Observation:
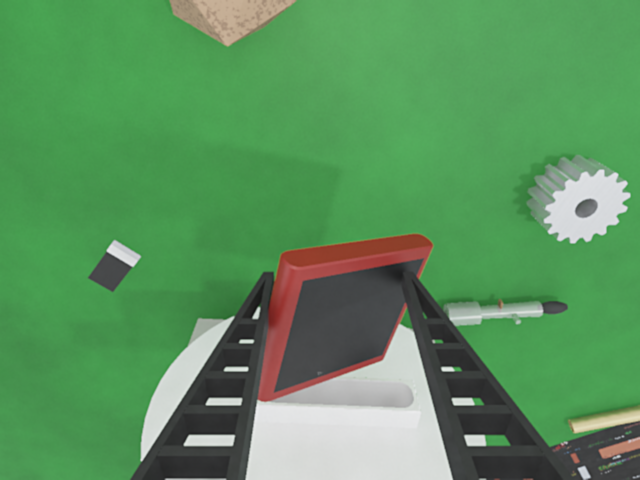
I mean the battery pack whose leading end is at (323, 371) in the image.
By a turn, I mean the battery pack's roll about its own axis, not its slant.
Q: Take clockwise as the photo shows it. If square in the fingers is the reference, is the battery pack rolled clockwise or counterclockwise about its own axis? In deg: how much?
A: 32° counterclockwise

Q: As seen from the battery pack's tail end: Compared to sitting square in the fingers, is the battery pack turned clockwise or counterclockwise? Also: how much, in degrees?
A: 32° counterclockwise

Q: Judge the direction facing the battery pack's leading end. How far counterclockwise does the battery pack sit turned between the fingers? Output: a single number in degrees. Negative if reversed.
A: -32

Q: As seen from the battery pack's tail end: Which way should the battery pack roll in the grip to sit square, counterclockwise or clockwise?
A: clockwise
